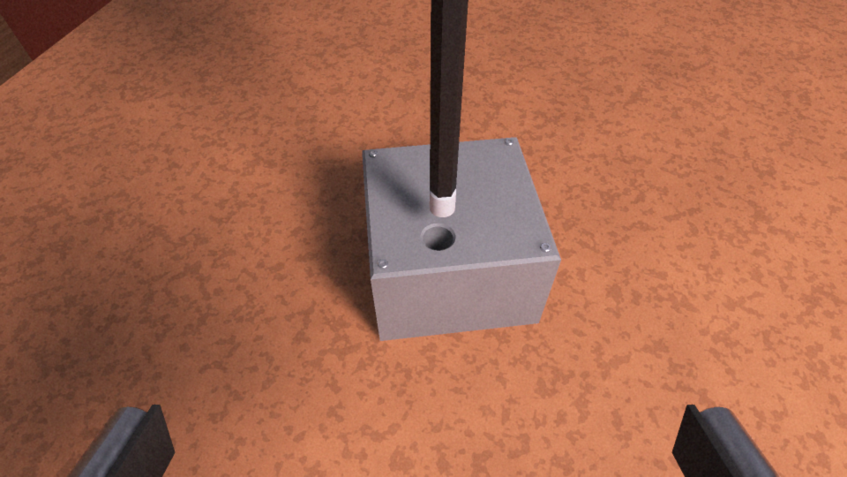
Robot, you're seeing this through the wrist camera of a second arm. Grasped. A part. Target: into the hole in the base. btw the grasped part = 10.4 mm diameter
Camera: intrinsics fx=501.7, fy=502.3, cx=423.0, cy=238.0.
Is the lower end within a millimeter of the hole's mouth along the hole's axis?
no
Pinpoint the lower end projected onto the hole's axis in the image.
(438, 214)
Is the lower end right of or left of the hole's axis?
right
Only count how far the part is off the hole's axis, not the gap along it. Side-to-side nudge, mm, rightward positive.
-1.4 mm
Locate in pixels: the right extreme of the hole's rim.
(453, 237)
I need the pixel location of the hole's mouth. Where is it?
(438, 236)
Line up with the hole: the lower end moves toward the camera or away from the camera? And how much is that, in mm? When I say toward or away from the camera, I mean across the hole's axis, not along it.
toward, 3.1 mm
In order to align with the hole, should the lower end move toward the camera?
yes
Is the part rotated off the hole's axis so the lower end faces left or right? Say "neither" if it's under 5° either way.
neither
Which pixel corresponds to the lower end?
(442, 209)
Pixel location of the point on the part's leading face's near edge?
(441, 217)
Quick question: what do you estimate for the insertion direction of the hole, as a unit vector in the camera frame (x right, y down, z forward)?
[0.01, 0.62, 0.78]
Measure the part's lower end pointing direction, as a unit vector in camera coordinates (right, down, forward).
[0.01, 0.62, 0.78]
